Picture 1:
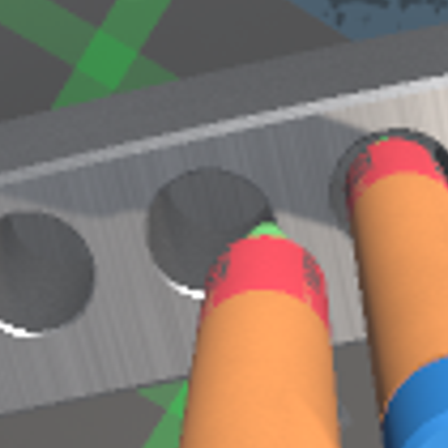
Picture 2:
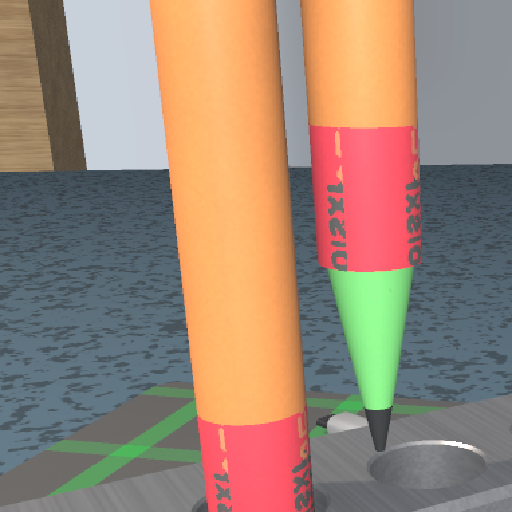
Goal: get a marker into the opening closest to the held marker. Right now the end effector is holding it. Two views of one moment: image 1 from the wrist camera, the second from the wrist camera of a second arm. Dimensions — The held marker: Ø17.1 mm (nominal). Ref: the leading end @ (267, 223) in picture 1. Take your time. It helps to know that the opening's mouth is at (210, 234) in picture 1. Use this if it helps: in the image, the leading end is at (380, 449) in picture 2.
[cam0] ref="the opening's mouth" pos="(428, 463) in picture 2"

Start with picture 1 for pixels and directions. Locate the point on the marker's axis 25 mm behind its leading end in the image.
(266, 272)

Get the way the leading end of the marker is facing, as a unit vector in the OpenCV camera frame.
[-0.01, -0.42, 0.91]

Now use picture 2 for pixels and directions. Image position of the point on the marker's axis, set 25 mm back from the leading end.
(373, 314)

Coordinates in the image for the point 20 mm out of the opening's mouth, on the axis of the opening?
(424, 361)

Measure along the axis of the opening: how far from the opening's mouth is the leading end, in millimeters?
6 mm

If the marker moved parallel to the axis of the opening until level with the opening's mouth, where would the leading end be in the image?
(381, 478)

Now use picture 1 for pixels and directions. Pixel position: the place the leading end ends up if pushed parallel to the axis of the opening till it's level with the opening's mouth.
(268, 213)

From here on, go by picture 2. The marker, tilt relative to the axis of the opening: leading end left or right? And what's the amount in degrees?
0°

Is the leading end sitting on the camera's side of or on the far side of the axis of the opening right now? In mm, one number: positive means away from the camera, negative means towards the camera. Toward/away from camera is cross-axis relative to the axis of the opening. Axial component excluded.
-6

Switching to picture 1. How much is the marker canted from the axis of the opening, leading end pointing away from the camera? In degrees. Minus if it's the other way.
0
